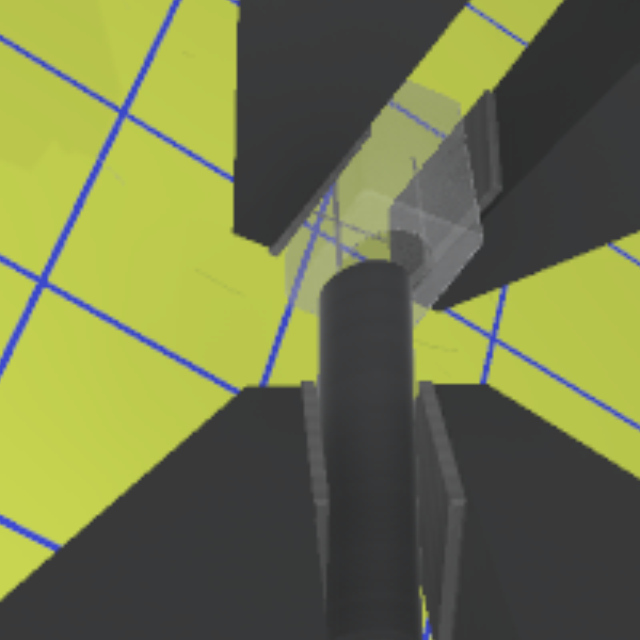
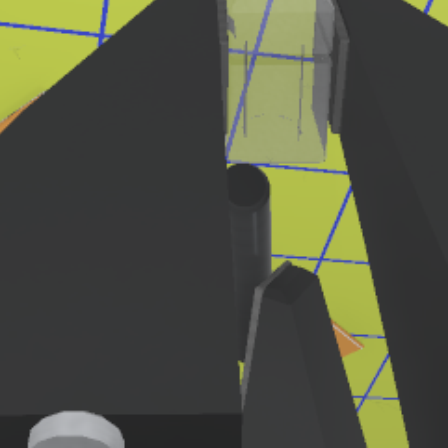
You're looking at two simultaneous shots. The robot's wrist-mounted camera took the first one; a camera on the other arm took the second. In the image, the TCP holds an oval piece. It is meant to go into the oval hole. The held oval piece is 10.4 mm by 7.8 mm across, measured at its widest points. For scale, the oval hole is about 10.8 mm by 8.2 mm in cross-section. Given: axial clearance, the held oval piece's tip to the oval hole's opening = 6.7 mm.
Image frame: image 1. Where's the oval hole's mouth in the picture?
(383, 273)
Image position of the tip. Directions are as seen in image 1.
(364, 287)
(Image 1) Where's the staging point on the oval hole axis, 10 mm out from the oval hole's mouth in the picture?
(390, 344)
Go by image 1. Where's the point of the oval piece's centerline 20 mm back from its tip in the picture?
(366, 474)
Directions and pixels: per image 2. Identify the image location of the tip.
(243, 183)
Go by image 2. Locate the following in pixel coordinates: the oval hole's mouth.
(271, 134)
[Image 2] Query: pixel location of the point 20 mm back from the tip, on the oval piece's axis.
(247, 274)
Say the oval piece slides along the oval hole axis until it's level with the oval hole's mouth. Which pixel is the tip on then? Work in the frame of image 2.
(244, 144)
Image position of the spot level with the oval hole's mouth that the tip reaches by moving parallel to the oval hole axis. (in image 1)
(360, 240)
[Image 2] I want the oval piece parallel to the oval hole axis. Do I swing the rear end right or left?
Left
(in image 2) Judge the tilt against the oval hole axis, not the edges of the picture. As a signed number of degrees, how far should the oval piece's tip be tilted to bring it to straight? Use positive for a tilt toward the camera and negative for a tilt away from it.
-11°
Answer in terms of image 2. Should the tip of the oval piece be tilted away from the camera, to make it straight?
Yes
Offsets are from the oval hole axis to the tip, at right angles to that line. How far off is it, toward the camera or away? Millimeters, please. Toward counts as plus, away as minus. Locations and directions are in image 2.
+3.0 mm
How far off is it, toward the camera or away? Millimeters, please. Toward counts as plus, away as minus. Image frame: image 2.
+3.0 mm
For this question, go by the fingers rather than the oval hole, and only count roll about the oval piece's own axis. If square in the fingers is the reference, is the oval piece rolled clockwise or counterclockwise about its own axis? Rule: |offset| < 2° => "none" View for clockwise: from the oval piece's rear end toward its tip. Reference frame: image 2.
Clockwise
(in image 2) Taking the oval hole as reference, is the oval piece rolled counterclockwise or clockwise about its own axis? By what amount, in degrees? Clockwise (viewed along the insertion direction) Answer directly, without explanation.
2° clockwise
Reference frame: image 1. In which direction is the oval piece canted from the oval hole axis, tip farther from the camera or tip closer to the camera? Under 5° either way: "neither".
Closer
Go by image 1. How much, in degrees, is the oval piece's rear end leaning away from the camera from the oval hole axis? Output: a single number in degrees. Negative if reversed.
11
